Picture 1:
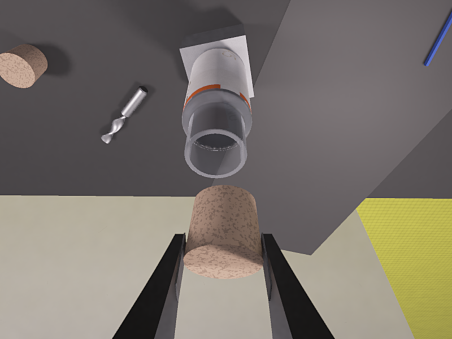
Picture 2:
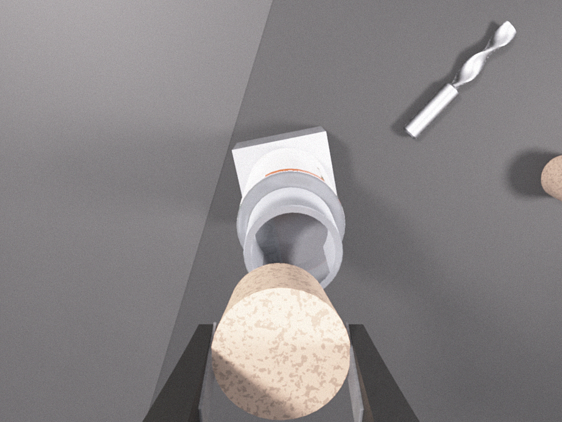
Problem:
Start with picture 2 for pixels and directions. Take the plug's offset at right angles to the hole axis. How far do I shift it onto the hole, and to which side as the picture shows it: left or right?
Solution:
6 mm to the right
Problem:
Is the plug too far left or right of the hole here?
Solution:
left
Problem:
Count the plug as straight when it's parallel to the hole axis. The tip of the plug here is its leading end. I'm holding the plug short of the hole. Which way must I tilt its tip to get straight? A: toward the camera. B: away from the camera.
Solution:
A
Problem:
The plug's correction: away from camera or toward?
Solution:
Toward the camera.
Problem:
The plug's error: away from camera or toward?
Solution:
Away from the camera.
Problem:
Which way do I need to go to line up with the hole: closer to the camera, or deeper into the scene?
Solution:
Closer to the camera.
